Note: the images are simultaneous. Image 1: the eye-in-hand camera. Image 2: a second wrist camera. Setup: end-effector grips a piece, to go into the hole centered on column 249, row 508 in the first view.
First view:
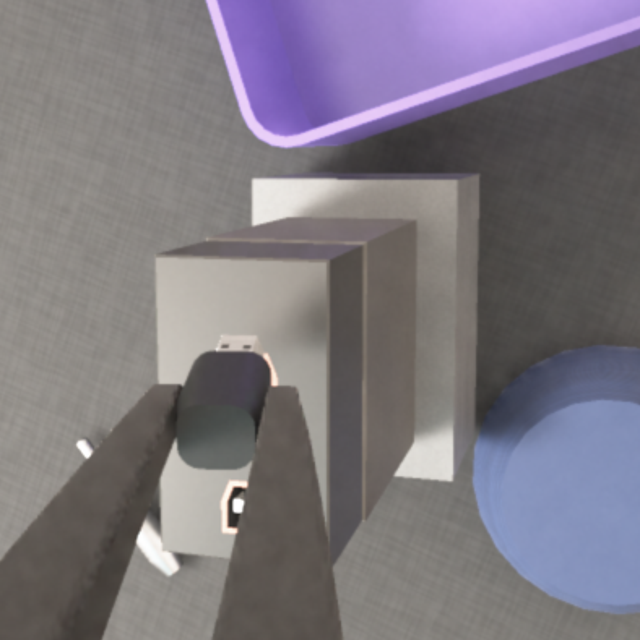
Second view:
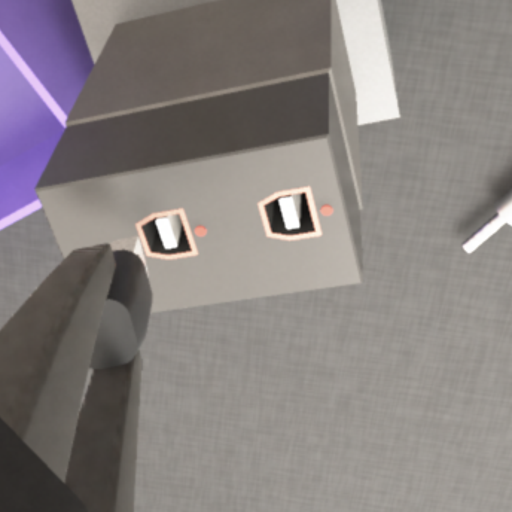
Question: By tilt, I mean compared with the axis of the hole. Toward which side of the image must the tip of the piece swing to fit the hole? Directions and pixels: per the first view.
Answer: Right

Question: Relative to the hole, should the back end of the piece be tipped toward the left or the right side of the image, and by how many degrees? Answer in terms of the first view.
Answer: Toward the left side, 13.2 degrees

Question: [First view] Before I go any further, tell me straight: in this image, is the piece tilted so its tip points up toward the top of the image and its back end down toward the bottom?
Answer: Yes

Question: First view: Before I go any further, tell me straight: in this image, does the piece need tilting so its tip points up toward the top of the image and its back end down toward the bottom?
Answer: No

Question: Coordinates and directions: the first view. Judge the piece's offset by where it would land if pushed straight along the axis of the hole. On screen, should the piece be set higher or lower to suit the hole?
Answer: lower

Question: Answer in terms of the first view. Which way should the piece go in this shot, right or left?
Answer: It should go left.

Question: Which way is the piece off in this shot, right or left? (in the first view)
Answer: It's off to the right.

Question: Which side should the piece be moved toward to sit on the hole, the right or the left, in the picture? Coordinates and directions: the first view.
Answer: left
